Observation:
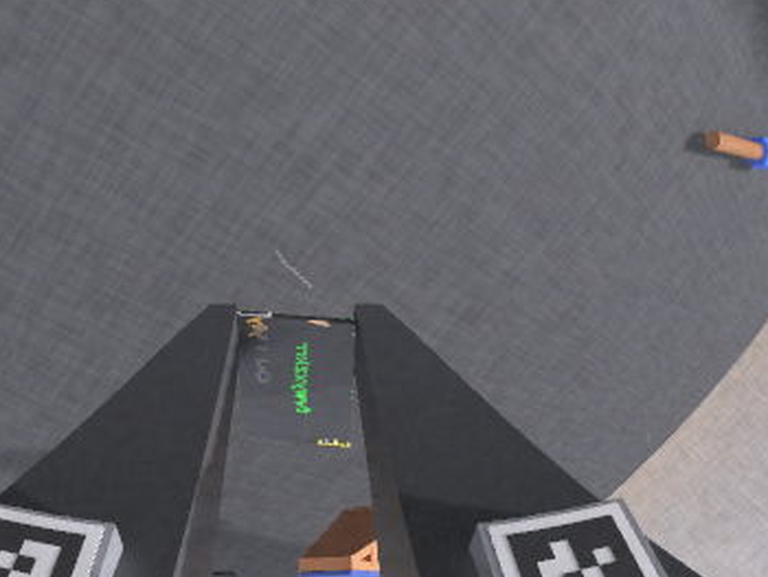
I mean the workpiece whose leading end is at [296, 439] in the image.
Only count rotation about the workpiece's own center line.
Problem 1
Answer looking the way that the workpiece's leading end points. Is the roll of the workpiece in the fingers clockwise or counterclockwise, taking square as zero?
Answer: Clockwise
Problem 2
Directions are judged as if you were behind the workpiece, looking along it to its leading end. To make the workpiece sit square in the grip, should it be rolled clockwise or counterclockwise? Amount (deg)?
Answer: 10 degrees counterclockwise
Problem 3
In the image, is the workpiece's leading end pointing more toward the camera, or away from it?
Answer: Away
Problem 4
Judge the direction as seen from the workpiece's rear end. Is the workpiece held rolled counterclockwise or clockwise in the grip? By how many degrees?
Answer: 10 degrees clockwise
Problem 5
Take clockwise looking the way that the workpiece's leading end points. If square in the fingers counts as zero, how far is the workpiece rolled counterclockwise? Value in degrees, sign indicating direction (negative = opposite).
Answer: -10
